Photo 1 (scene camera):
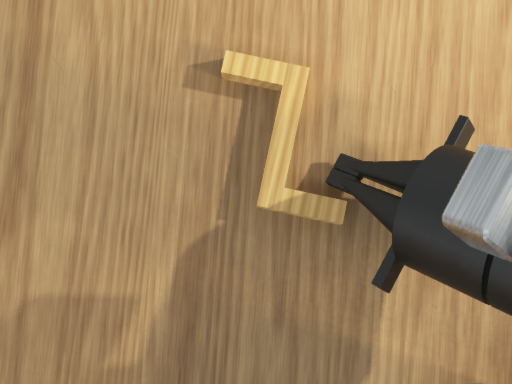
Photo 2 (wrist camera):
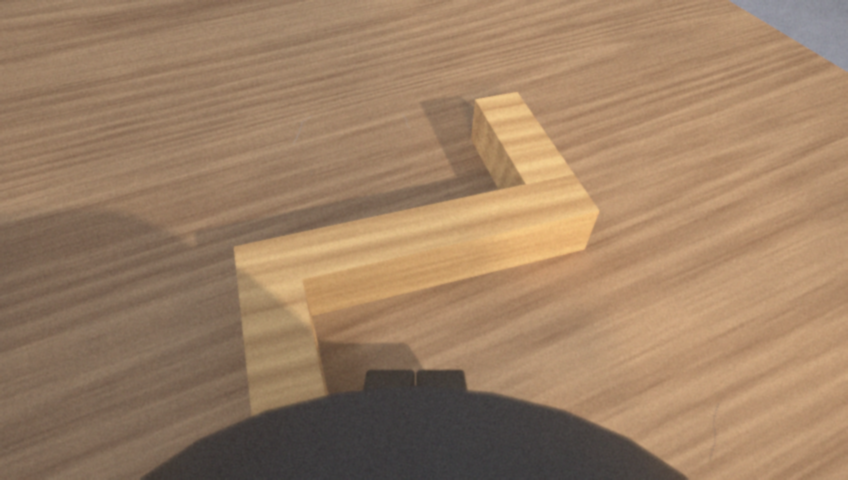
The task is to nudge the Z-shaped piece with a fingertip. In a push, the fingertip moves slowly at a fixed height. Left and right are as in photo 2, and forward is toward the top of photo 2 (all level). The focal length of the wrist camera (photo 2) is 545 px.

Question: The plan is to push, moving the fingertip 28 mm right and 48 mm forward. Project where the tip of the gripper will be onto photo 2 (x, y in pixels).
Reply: (519, 219)

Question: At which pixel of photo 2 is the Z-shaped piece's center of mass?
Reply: (422, 248)

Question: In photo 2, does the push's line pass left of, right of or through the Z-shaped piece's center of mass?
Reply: Right of it

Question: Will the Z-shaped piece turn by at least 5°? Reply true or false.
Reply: true

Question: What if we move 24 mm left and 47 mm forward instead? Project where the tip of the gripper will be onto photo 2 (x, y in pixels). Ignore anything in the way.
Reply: (327, 218)

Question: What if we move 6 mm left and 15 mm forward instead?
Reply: (390, 322)

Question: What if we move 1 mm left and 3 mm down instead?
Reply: (410, 389)

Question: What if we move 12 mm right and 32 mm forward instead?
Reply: (464, 266)
